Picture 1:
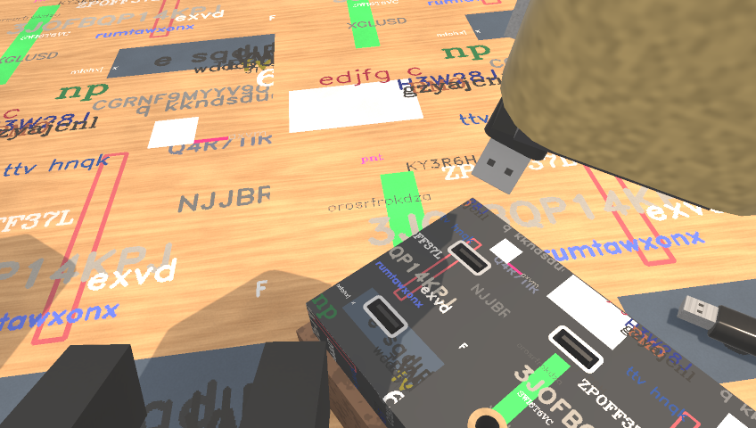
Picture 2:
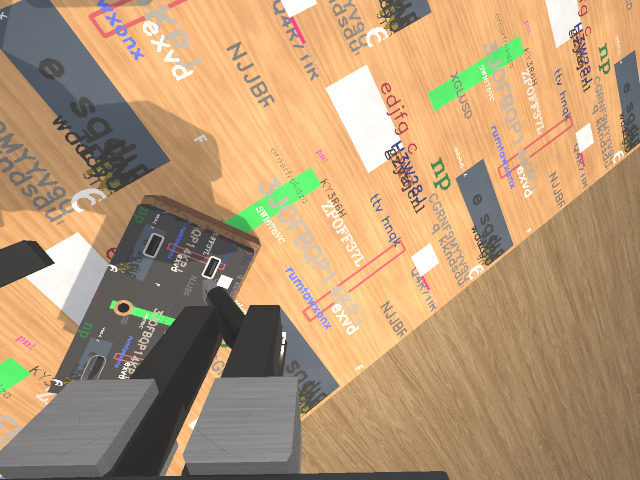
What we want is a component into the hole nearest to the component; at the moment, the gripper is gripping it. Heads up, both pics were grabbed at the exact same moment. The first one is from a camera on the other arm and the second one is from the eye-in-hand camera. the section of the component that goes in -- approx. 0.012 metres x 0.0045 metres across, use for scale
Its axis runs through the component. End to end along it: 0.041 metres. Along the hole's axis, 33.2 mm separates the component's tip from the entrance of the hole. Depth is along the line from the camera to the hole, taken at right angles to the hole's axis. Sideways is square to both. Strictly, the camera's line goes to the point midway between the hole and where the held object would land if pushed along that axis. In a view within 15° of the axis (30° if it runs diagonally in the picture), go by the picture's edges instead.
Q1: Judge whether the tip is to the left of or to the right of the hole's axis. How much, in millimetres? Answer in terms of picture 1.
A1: right, 3.0 mm
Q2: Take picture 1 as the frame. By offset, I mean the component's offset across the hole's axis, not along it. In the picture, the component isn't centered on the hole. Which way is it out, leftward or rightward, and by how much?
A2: Rightward, 3.0 mm
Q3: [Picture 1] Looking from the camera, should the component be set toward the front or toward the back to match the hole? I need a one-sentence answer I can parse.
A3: It should be set toward the front.
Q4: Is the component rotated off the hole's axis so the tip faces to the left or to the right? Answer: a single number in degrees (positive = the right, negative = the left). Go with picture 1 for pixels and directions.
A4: -20
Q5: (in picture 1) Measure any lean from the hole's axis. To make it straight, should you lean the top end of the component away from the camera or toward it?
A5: toward
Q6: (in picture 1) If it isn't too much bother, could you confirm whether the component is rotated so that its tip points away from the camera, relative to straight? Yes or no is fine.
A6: No
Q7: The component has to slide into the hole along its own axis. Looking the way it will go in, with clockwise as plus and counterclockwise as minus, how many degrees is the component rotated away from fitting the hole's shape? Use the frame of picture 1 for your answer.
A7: -27°
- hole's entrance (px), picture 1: x=469, y=257
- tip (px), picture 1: x=490, y=182
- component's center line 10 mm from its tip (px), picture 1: x=508, y=151
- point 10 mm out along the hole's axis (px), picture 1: x=471, y=237
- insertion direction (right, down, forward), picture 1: [0.04, 0.69, 0.72]
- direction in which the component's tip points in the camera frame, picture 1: [-0.38, 0.81, 0.45]
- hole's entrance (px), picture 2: x=211, y=267
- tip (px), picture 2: x=207, y=289
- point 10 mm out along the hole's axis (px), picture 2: x=209, y=271
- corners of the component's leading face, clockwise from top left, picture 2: x=202, y=280, x=211, y=278, x=211, y=297, x=203, y=300
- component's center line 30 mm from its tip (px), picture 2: x=231, y=323
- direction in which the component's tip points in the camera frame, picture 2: [-0.65, -0.38, 0.66]
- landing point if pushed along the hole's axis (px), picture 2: x=214, y=271
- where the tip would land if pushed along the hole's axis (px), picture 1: x=478, y=256
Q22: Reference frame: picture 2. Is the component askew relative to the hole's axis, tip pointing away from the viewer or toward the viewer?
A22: toward
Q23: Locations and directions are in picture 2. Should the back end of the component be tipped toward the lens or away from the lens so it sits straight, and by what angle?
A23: Toward the lens, 4°
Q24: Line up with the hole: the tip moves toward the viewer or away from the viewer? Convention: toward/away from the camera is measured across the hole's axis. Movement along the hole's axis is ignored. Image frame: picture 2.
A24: toward
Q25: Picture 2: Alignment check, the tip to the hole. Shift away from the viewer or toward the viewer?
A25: toward
